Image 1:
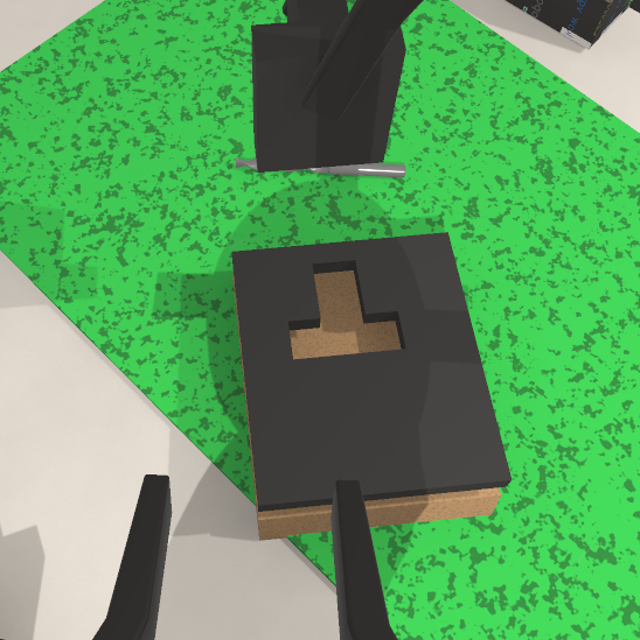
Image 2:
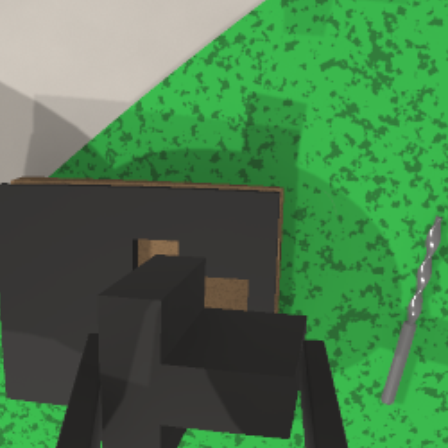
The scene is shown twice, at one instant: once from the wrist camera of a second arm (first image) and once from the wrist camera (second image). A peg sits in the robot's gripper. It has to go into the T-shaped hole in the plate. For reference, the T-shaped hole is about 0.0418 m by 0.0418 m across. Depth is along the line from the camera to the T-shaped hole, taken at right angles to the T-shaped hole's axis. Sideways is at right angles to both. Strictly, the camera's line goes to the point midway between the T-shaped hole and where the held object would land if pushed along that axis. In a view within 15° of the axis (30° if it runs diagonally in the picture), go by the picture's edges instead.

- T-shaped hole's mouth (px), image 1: [341, 306]
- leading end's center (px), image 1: [312, 119]
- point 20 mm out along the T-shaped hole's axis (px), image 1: [346, 275]
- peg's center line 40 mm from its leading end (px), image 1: [321, 2]
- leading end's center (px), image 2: [229, 334]
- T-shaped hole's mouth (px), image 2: [189, 299]
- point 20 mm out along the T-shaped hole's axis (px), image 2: [178, 314]
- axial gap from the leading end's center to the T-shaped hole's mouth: 70.6 mm
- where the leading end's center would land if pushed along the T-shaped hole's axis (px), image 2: [254, 272]
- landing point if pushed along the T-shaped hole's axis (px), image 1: [304, 260]

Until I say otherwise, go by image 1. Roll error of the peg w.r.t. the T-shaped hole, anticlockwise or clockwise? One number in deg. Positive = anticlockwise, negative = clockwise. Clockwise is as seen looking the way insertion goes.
0

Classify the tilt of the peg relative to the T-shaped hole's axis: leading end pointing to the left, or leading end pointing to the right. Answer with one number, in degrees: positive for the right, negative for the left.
-1

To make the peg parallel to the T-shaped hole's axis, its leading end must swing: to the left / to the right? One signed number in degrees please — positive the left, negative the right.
-1

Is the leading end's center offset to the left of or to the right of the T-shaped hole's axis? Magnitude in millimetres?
left, 16.1 mm

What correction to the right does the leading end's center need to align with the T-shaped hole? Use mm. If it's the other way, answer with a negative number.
+16.1

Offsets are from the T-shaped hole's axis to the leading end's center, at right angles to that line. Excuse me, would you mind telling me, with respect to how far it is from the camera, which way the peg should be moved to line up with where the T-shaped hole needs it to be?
Nearer the camera

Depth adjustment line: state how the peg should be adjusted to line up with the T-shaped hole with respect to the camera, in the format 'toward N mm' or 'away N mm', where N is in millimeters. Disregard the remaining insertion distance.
toward 19.9 mm

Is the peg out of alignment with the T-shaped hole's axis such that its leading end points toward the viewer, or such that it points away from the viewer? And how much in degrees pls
away, 2 degrees

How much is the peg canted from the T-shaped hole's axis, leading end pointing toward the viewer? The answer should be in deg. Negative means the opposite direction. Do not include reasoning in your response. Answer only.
-2

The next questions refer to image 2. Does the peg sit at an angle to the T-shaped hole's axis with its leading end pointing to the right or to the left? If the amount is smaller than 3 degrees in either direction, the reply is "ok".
ok

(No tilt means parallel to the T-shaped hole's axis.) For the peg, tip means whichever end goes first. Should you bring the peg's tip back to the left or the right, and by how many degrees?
The left, 2°
